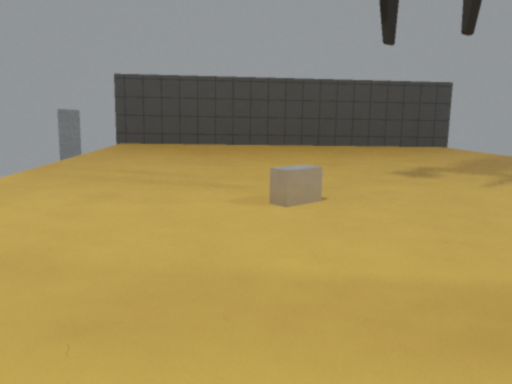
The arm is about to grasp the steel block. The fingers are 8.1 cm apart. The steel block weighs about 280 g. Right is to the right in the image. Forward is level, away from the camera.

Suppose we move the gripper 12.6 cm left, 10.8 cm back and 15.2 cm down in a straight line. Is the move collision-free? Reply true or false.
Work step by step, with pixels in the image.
Path of the gripper's tip: (425, 40) to (308, 204)
Height above the table: 15.9 cm to 0.8 cm
After 18.7 cm, a finger hits the steel block at (293, 168).
Answer: false
